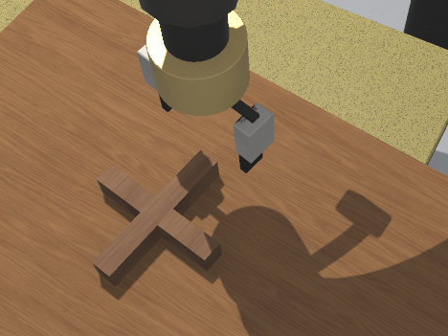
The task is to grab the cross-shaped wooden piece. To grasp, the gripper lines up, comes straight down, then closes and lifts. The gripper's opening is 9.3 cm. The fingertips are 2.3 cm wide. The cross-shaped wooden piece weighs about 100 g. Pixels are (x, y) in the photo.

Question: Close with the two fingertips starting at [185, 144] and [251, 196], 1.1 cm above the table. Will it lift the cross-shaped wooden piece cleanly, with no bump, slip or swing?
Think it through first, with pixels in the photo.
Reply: Way in: clear.
The fingers overlap it by 1.7 cm from their tips.
Width at the pads: 2.1 cm
Once gripped, the pads press on it head-on.
Weight: about 100 g
Center of mass: [158, 216], 7.4 cm horizontally from the middle of where it's gripped
The pads can hold that.
Answer: Yes
